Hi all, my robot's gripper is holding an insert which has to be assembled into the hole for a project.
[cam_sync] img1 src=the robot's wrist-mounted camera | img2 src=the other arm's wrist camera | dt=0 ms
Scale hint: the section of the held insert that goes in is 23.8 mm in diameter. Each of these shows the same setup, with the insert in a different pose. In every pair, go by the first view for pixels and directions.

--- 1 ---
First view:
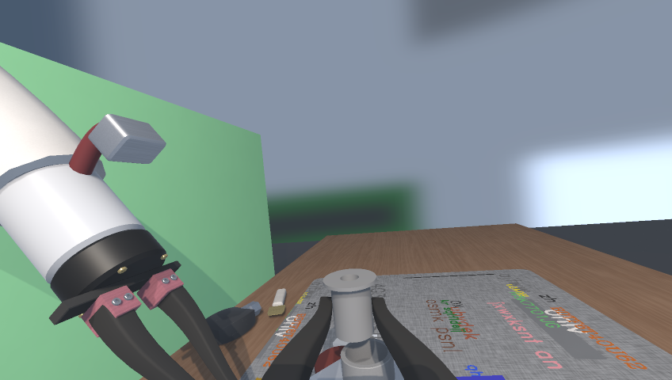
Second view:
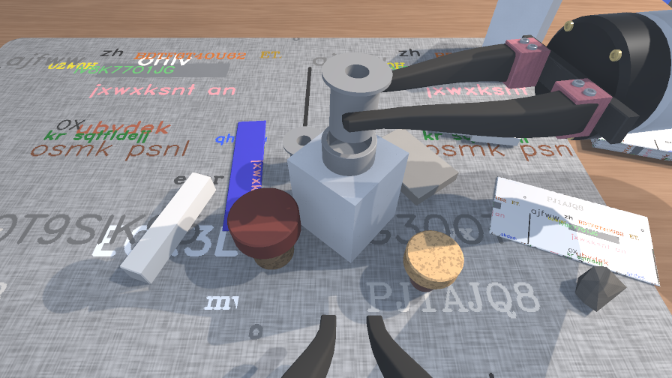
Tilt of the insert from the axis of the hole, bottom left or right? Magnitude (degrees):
left, 0.2°
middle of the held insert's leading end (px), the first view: (354, 331)
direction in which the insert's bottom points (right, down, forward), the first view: [0.09, 0.99, 0.06]

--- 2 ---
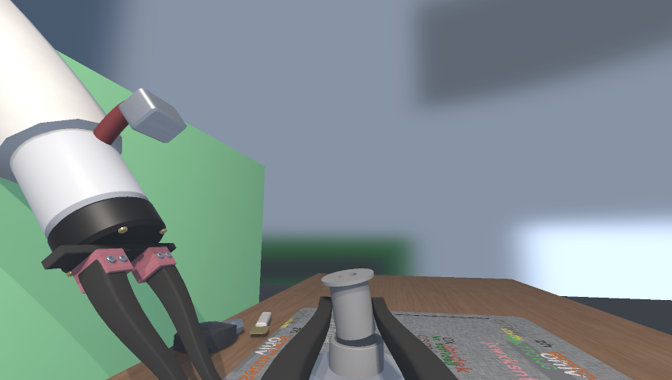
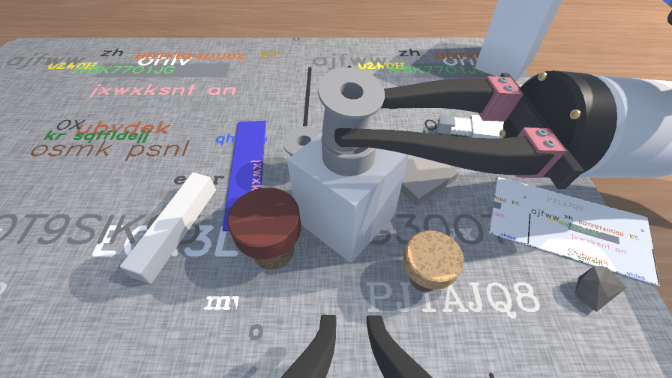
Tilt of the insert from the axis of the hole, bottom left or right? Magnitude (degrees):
right, 8.9°
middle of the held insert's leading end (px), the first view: (356, 330)
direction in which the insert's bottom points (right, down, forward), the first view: [0.15, 0.99, -0.06]
